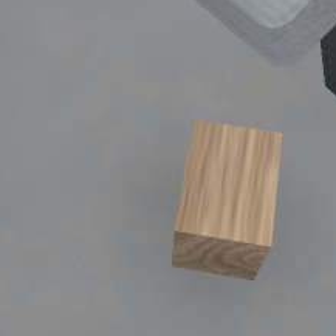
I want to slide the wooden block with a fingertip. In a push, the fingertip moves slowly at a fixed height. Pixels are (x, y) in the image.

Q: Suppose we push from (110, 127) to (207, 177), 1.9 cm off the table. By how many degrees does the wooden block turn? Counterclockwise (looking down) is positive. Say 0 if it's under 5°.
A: -30
